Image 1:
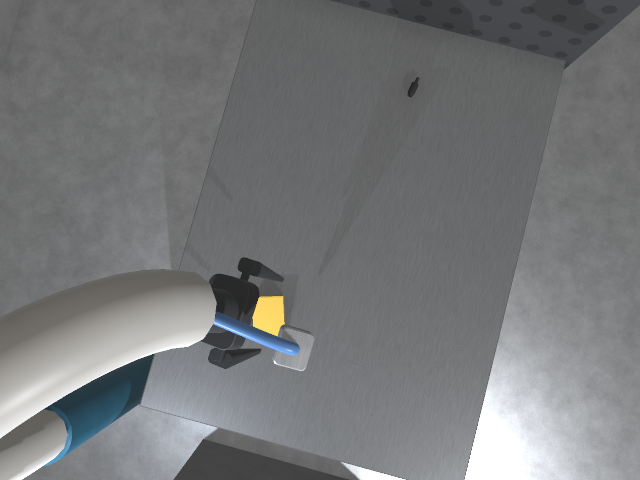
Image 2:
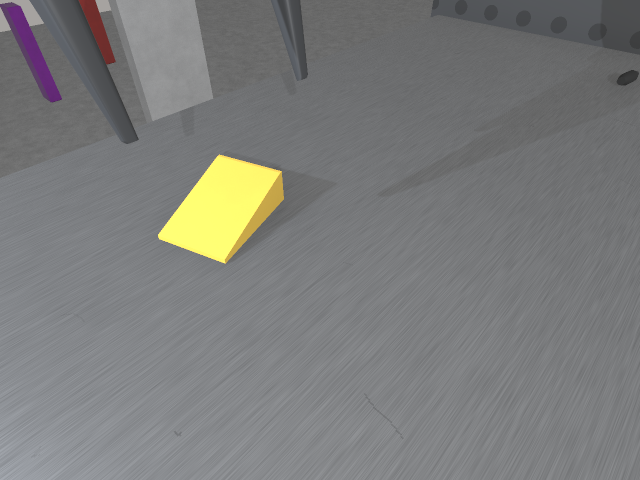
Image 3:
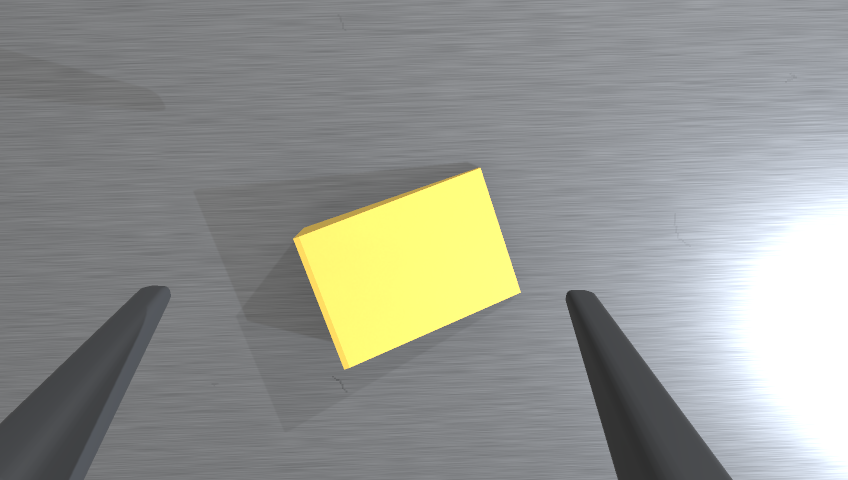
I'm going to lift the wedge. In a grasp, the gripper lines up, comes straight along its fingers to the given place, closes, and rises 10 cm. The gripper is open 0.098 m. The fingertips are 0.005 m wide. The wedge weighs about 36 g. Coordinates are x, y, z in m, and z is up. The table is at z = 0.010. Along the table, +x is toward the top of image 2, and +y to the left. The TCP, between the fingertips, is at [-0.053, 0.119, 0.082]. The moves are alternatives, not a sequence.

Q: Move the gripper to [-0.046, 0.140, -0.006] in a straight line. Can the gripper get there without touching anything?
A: No.

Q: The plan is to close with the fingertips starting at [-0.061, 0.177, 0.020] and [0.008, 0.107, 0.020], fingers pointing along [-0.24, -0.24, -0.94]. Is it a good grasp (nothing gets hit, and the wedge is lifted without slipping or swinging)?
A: No

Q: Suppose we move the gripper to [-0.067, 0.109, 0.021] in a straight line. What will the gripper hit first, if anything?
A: Nothing

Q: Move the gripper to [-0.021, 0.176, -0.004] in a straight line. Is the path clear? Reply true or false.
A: false
